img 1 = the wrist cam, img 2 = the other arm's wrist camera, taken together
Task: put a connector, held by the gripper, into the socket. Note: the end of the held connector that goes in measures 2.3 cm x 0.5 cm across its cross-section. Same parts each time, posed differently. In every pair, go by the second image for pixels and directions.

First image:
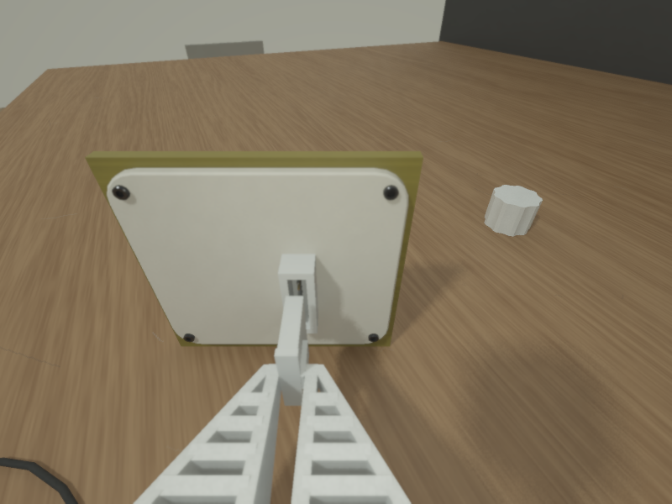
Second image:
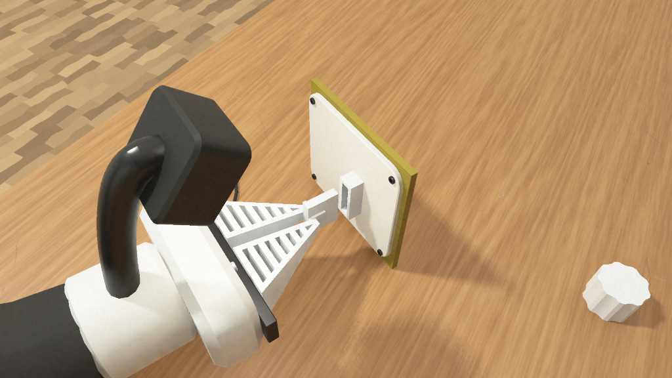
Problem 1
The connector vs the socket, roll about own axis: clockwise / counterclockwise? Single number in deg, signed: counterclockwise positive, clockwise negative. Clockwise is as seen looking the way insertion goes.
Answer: 0
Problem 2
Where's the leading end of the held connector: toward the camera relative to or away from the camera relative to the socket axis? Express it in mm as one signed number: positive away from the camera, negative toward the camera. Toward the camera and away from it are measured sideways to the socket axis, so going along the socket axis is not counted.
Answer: 0
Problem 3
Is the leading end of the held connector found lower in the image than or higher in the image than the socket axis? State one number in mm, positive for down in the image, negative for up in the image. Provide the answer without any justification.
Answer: 0
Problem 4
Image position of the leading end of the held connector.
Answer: (335, 203)
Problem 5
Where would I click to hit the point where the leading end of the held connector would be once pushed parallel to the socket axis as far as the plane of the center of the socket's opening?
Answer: (344, 199)
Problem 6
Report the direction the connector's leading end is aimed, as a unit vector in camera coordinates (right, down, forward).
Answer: [0.83, -0.42, 0.38]

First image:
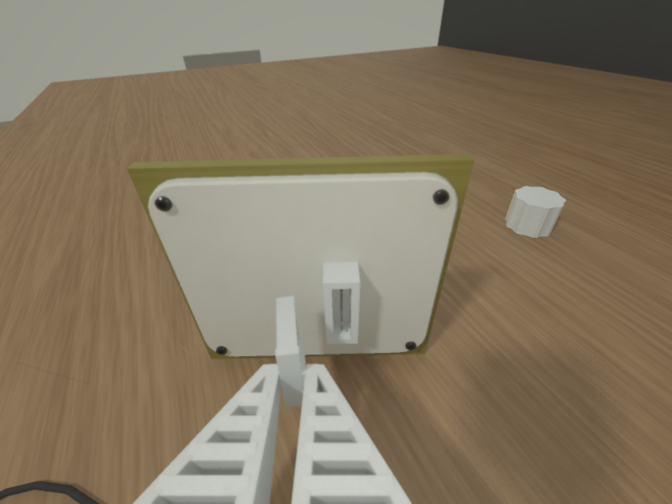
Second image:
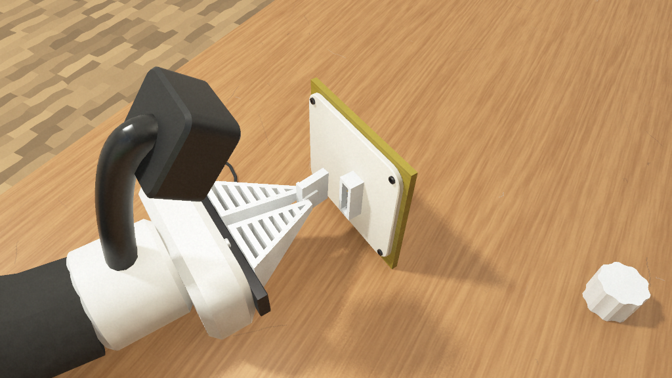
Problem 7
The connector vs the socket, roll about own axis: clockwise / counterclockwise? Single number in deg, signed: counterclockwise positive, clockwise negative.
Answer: -1
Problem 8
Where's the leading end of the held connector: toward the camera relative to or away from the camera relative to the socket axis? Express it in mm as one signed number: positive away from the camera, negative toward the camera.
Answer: 10
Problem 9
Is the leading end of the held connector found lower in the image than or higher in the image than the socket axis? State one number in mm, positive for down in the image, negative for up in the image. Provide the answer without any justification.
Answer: -13
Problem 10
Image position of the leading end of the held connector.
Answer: (325, 183)
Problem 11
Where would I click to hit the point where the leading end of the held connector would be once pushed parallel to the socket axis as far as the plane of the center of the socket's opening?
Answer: (328, 181)
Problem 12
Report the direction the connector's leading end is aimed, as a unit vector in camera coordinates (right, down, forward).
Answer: [0.74, -0.49, 0.46]

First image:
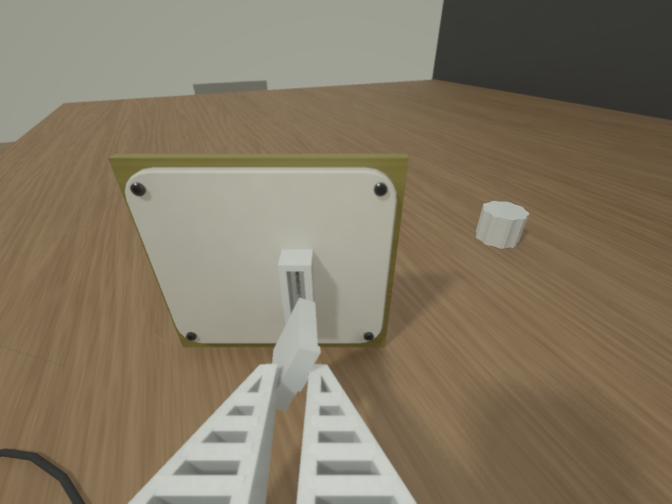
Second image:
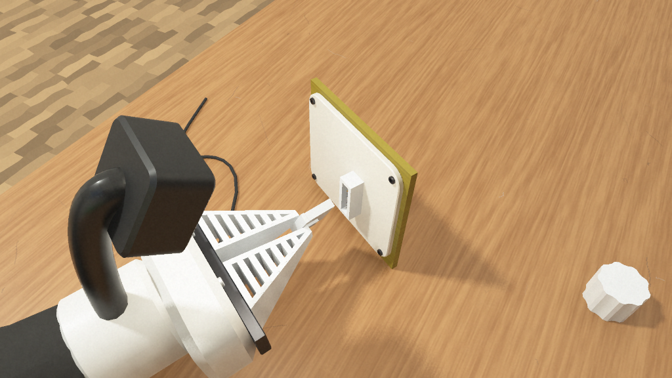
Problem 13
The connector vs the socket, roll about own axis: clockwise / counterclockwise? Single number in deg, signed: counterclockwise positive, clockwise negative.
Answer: -25
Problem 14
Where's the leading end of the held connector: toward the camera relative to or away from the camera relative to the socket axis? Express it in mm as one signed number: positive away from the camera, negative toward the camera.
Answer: 0
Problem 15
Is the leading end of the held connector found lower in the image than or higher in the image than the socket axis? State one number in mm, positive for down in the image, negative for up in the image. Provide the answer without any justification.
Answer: 0
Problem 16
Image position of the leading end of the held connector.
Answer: (326, 208)
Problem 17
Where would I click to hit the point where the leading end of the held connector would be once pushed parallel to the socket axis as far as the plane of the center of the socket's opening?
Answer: (344, 199)
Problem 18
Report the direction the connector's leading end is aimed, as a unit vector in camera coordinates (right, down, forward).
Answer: [0.77, -0.44, 0.46]

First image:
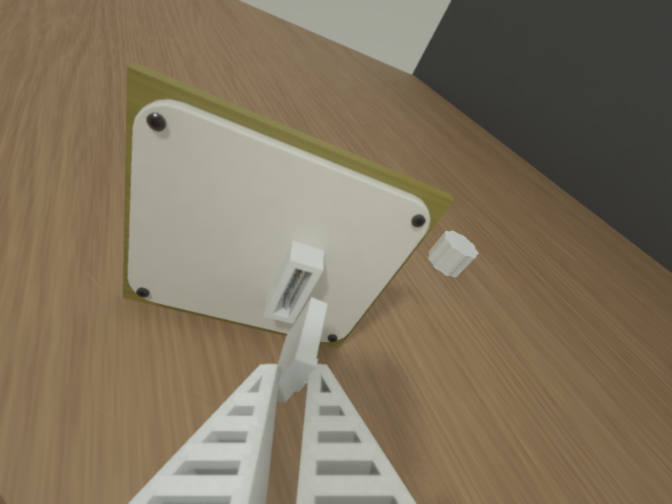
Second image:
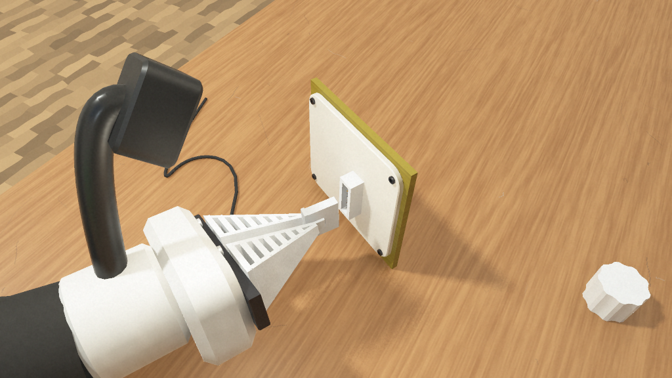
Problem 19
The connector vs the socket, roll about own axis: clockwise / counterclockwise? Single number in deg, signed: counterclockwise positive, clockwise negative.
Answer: -1
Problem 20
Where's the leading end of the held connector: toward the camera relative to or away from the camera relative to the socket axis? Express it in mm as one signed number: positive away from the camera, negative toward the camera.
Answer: -3
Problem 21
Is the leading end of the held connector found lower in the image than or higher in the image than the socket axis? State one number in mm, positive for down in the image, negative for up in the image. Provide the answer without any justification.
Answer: 4
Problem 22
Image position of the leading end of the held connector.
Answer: (337, 211)
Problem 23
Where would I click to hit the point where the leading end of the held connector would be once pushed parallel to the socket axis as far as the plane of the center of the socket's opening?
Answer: (349, 205)
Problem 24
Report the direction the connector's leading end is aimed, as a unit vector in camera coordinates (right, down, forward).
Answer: [0.90, -0.36, 0.25]
